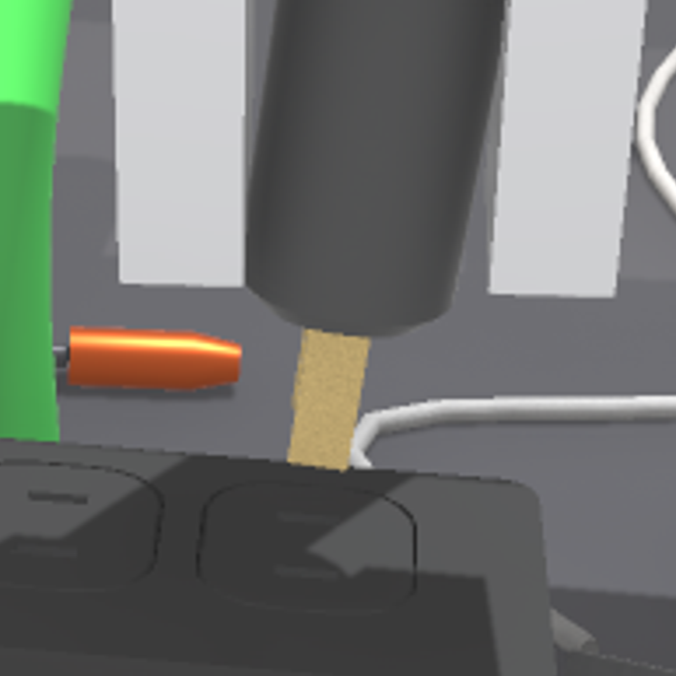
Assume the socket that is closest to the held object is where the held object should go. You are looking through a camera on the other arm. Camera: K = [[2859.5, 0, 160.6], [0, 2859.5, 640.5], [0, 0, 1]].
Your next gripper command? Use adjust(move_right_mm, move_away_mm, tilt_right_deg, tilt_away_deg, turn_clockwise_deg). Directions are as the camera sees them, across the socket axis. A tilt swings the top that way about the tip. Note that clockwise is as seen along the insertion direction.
adjust(0.0, 3.1, -4, 1, 0)
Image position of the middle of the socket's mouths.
[307, 545]
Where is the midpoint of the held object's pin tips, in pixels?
[318, 437]
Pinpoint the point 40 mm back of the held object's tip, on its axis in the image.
[378, 84]
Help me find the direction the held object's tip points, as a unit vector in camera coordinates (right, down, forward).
[-0.12, 0.84, 0.52]
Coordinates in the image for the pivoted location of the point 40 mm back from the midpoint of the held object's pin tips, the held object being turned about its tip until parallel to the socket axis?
[352, 78]
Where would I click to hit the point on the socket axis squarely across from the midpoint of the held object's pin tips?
[319, 425]
